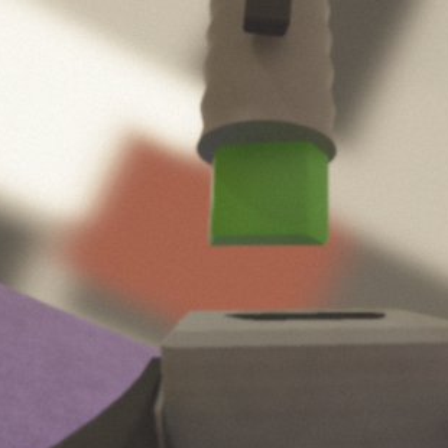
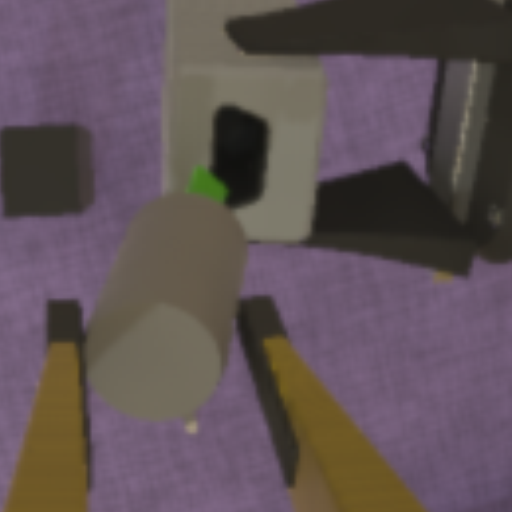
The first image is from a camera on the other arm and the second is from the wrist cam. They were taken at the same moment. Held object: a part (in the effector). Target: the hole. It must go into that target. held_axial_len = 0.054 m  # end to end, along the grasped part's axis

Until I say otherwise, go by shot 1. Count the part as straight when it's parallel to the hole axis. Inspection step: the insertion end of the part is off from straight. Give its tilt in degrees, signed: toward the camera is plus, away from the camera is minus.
10°
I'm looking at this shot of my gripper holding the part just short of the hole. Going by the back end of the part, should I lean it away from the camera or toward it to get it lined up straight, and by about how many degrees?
Toward the camera, 10°
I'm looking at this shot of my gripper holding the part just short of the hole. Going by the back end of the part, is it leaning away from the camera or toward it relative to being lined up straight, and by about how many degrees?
Away from the camera, 10°
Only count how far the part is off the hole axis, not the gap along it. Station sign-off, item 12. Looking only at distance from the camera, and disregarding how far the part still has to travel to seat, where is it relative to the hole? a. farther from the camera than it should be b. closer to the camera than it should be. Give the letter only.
a
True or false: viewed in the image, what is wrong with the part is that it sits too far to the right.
False
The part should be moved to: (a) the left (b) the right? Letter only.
b
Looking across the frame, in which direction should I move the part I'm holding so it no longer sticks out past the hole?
To the right.
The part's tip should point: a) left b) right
b
